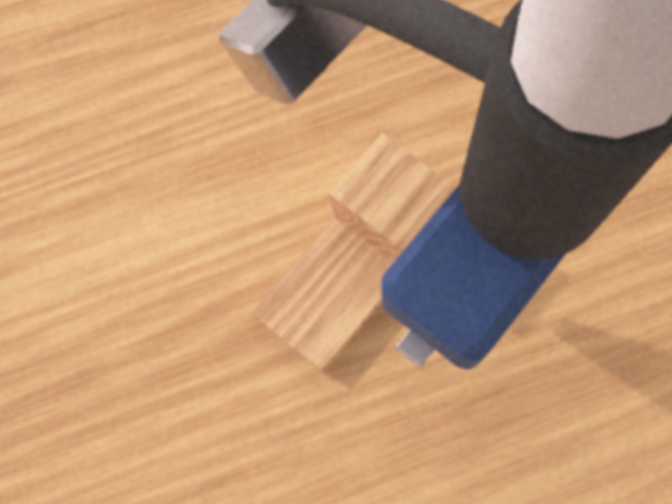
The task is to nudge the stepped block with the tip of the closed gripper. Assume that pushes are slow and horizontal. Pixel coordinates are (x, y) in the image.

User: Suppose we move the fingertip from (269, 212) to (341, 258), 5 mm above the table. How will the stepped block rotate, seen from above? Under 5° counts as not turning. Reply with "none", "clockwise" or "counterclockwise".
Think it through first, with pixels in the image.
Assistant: In the image, it goes mostly right.
The center of mass is at (374, 233). Projected to the push's height, it's at (374, 241).
The push's line passes below the center of mass.
Pushing right, below the center of mass, turns it counterclockwise.
Answer: counterclockwise
